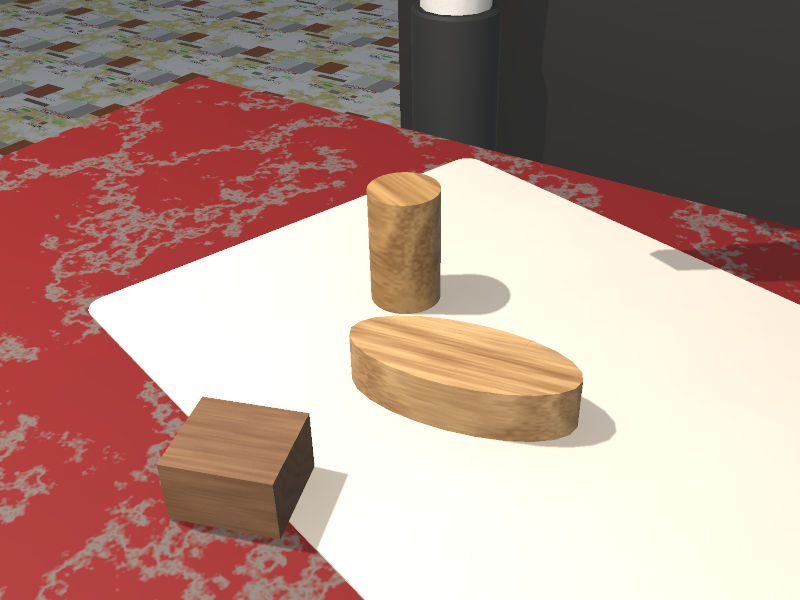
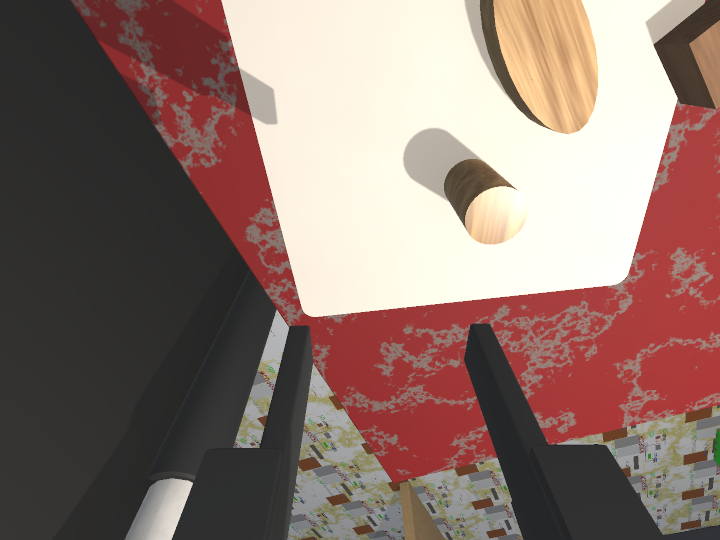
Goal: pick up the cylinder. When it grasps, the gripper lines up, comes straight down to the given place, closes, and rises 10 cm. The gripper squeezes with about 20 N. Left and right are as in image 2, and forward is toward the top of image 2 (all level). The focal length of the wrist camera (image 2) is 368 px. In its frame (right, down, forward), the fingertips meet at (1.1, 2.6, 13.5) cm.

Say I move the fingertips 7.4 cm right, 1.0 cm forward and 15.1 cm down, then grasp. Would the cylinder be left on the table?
No.
